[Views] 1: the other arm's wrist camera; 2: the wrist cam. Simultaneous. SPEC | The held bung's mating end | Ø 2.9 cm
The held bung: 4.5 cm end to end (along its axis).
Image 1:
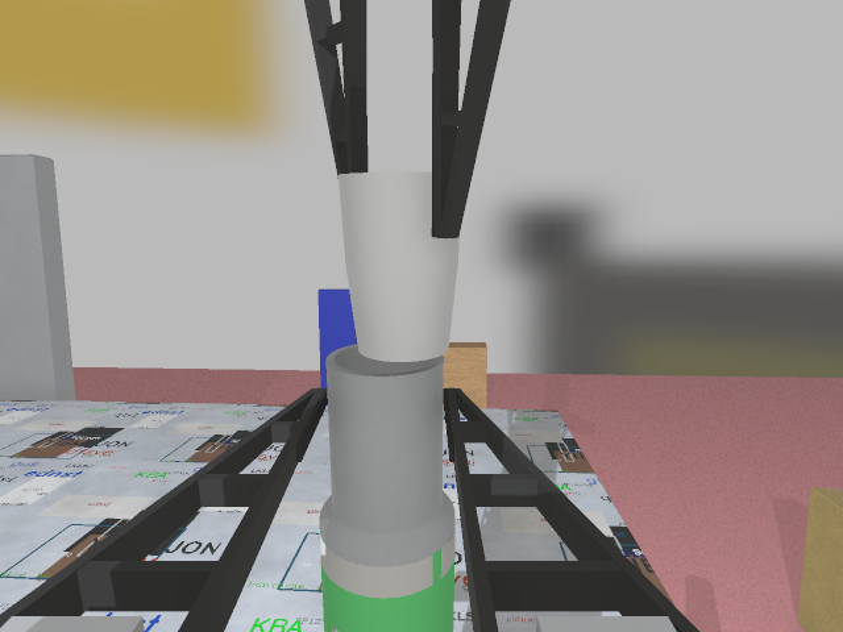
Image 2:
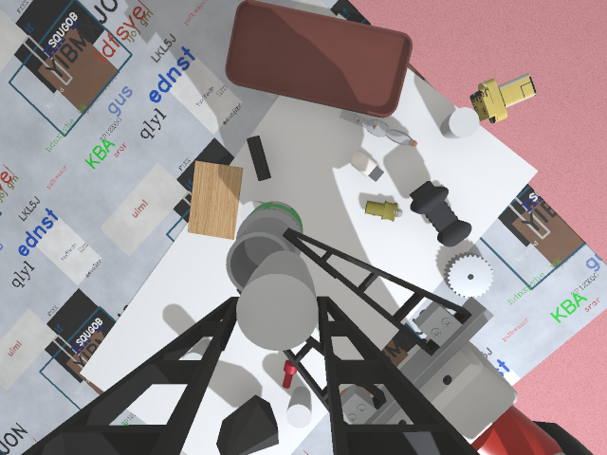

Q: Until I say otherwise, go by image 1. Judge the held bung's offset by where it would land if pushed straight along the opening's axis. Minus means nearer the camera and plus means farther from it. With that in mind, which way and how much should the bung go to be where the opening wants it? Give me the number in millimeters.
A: +12 mm
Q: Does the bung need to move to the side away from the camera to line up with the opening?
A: Yes
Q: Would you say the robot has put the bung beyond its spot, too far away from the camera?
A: No
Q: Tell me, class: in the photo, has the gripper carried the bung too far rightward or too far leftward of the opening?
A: It has carried it too far rightward.
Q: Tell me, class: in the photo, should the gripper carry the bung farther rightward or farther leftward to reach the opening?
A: It should carry it farther leftward.
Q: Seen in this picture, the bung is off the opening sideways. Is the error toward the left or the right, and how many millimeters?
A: Toward the right, 5 mm
